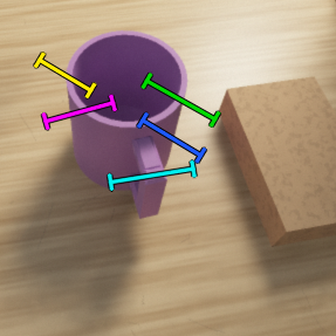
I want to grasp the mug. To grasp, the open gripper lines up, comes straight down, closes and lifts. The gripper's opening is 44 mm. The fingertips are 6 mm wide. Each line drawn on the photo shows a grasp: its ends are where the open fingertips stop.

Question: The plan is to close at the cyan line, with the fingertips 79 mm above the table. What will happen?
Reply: The fingers miss it, and close on air.
